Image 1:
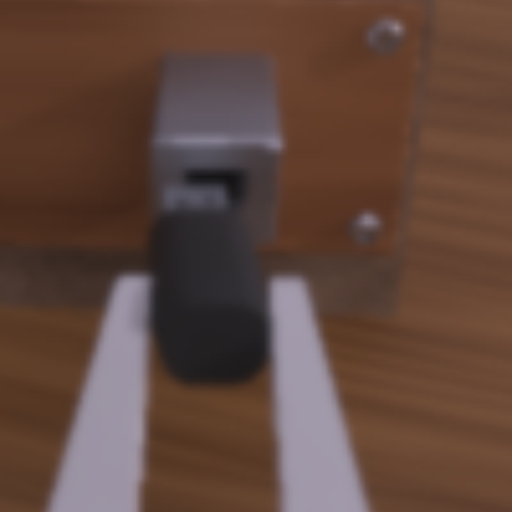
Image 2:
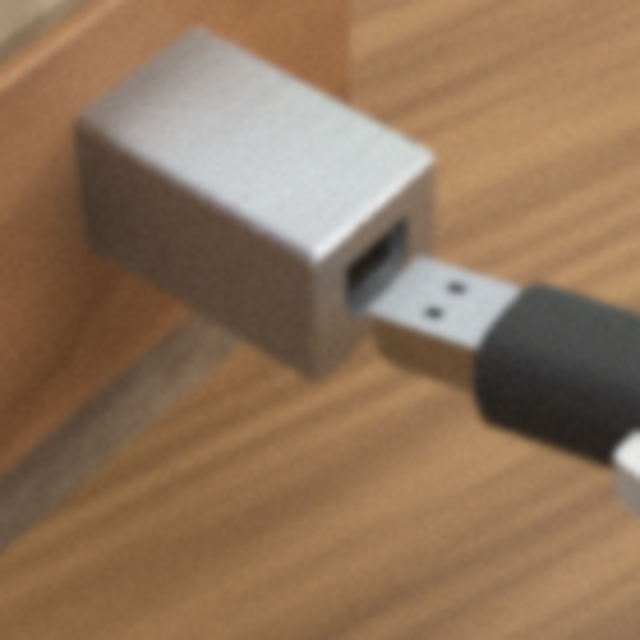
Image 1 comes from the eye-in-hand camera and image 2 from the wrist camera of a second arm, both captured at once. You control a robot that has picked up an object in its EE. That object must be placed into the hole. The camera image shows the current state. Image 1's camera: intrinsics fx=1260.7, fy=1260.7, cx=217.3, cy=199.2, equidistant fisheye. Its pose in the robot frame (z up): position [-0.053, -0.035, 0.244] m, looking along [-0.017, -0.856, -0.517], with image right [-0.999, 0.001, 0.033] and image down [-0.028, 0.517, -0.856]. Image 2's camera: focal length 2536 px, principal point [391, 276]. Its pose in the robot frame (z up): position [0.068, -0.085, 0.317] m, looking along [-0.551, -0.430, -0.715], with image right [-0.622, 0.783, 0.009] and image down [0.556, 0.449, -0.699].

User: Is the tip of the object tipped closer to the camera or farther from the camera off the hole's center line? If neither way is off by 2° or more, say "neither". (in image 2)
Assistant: Farther
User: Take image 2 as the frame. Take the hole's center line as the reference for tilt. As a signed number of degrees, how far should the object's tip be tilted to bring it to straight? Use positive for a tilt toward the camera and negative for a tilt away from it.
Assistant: +7°
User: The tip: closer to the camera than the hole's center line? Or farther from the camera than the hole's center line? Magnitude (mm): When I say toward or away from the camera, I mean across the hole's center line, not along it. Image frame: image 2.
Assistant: Closer, 1.7 mm
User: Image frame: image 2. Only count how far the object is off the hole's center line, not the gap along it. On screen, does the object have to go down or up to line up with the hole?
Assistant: Up
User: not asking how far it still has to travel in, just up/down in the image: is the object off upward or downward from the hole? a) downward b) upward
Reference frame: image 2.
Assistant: a
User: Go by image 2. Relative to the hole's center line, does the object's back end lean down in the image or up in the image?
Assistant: Up
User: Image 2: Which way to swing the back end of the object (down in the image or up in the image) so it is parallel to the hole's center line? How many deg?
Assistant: Down, 10°
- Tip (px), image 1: [193, 212]
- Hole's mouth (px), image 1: [215, 194]
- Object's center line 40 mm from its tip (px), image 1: [216, 345]
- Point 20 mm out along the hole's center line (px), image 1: [214, 277]
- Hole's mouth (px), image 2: [377, 271]
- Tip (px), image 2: [397, 314]
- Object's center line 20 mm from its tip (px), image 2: [591, 379]
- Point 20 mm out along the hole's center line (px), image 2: [558, 375]
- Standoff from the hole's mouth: 4.6 mm
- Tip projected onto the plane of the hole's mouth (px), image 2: [356, 290]
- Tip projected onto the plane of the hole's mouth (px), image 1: [194, 194]
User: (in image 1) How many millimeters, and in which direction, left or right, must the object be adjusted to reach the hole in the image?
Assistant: 2.9 mm, right
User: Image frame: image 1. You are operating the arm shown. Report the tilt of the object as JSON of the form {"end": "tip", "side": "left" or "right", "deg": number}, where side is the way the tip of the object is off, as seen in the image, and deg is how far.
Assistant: {"end": "tip", "side": "left", "deg": 4}
